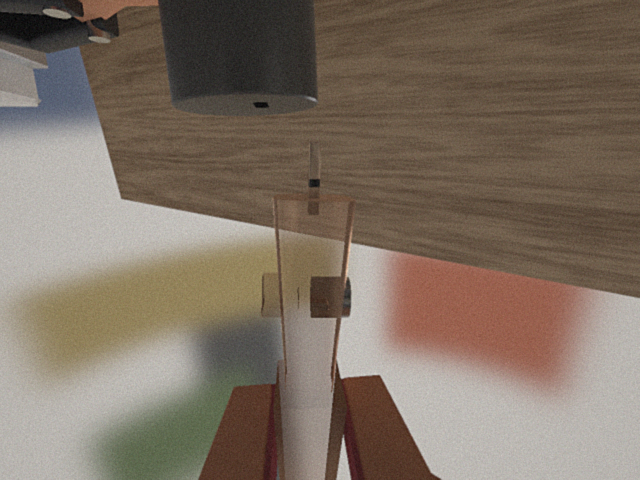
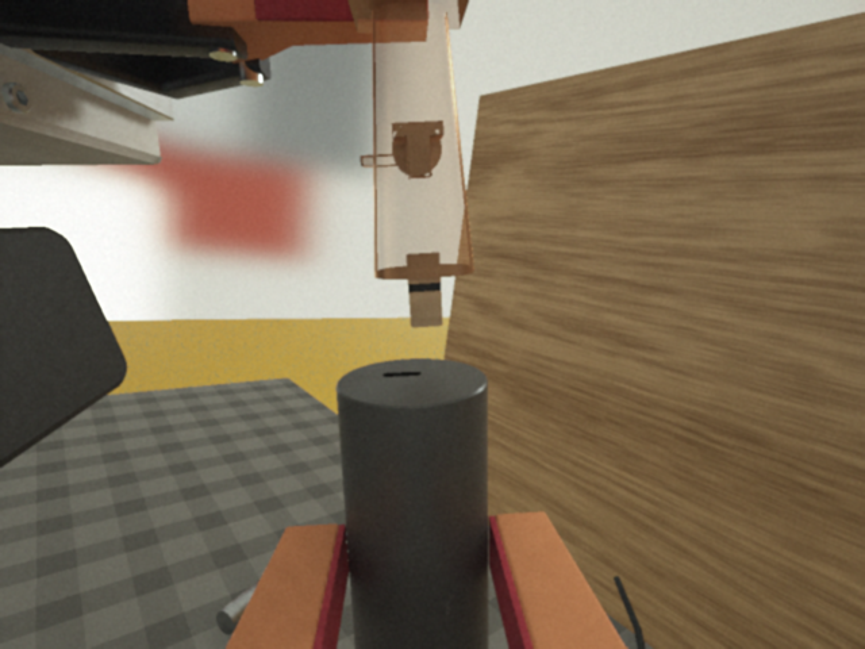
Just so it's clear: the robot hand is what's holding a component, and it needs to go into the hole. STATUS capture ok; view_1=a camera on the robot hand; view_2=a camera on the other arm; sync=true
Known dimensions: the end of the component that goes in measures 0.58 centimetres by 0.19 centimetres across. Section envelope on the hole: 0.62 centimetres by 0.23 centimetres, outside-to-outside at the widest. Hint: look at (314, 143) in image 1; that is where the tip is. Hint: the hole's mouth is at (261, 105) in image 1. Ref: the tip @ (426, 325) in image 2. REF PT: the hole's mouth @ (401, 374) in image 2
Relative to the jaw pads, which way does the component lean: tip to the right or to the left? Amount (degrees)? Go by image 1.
Right, 4°

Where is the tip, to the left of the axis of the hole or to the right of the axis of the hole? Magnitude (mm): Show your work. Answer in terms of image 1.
Tip at (314, 143), hole at (261, 105)
Gap along the axis ≈ 6.1 mm
Pushed straight in, it lands at (313, 107)
Its miss has a component of 51.7 px to the right
Scale that way ≈ 5.88 px/mm
Offset = 51.7 / 5.88 = 8.8 mm
So: Right, 8.8 mm

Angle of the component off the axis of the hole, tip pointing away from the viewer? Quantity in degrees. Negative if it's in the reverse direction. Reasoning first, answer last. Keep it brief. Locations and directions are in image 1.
Tip at (314, 143)
50 mm back along its center line: (308, 387)
If it were straight, that would be at (325, 382)
The difference has a component of 4.1 px toward the viewer
At about 3.03 px/mm, that's 4.1 / 3.03 = 1.4 mm
Its rear end leans asin(1.4 / 50) = 2° that way, so its tip points away from the viewer
So: 2

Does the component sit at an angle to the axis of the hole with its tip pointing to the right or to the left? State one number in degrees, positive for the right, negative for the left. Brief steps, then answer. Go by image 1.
Tip at (314, 143)
50 mm back along its center line: (308, 387)
If it were straight, that would be at (325, 382)
The difference has a component of 17.2 px to the left
At about 4.68 px/mm, that's 17.2 / 4.68 = 3.7 mm
Its rear end leans asin(3.7 / 50) = 4° that way, so its tip points to the right
So: 4

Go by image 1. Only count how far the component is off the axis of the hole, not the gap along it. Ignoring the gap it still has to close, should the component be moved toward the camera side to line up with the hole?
Yes
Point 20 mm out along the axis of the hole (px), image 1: (270, 225)
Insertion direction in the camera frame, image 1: [-0.04, -0.97, -0.23]
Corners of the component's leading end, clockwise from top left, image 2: (410, 325), (442, 323), (443, 325), (410, 328)
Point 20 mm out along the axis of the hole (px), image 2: (396, 249)
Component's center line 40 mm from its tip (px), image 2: (412, 77)
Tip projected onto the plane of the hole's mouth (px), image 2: (427, 358)

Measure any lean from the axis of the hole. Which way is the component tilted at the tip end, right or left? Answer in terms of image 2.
Right

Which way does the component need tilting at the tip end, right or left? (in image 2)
Left
